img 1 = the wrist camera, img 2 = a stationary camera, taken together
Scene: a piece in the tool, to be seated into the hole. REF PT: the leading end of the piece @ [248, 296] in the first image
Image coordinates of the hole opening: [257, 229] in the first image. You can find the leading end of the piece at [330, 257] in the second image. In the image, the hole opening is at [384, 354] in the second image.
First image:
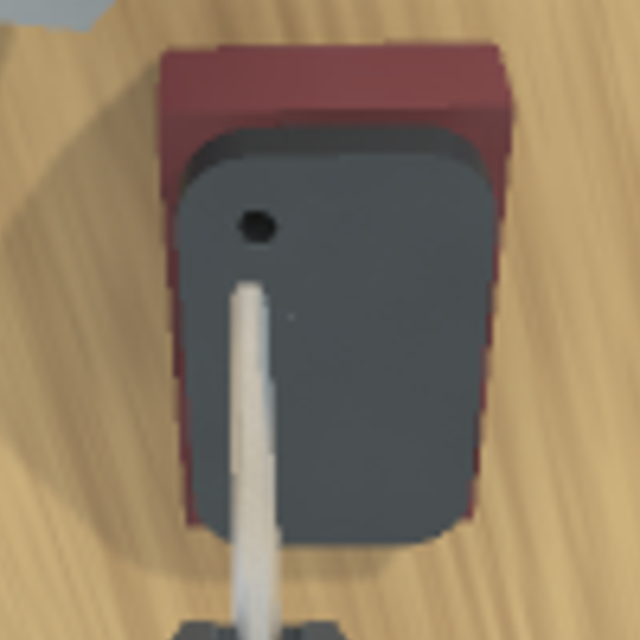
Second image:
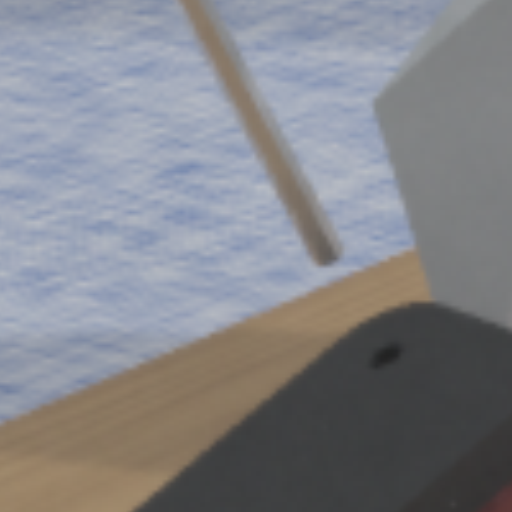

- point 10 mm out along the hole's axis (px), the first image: [257, 273]
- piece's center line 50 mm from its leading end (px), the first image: [256, 604]
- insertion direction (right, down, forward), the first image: [0.00, -0.65, 0.76]
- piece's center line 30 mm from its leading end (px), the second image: [230, 71]
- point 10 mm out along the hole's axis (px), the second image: [350, 293]
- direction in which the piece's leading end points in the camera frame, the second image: [0.44, 0.81, 0.38]
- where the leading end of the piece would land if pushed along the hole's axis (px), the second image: [381, 351]
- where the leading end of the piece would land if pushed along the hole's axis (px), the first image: [248, 227]
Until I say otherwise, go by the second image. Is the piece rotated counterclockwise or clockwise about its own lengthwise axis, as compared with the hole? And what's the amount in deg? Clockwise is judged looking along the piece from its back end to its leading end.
Unclear from this view: somewhere between 9 deg clockwise and 35 deg counterclockwise. A closer look or another angle would help.
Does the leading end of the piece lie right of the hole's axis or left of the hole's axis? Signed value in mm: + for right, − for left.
-0.1
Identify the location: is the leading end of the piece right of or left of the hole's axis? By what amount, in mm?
left, 0.1 mm
